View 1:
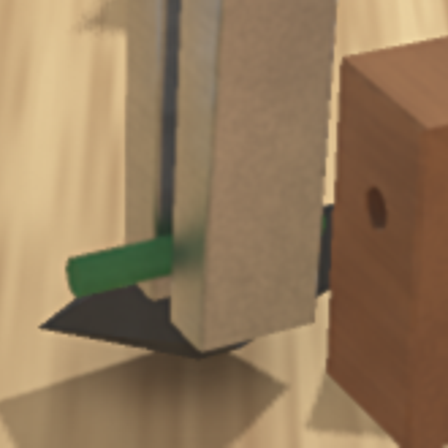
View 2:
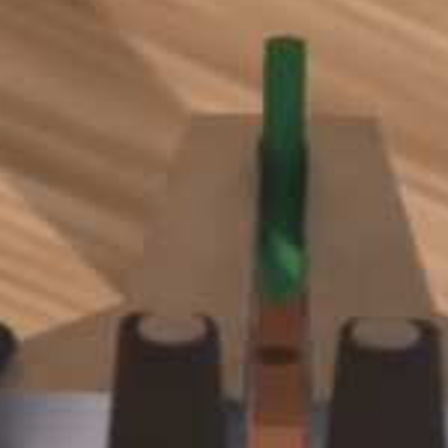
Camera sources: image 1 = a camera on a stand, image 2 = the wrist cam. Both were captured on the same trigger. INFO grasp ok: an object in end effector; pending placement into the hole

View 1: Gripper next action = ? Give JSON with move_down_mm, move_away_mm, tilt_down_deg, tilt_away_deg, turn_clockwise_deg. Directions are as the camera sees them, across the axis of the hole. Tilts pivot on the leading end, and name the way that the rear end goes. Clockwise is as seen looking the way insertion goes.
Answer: {"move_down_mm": 0.1, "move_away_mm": -0.1, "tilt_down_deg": 0, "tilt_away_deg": 0, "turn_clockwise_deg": 0}
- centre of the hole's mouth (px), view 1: [375, 208]
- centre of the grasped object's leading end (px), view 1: [323, 219]
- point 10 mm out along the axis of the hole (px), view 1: [290, 228]
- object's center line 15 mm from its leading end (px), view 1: [192, 249]
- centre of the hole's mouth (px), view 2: [277, 354]
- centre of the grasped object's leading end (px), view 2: [279, 301]
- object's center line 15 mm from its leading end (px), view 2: [282, 165]
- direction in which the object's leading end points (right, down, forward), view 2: [-0.01, 0.95, 0.32]
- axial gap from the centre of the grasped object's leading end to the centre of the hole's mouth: 6.1 mm
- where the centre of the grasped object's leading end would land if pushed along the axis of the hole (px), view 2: [278, 354]
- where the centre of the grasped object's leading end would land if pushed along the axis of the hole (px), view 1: [375, 207]
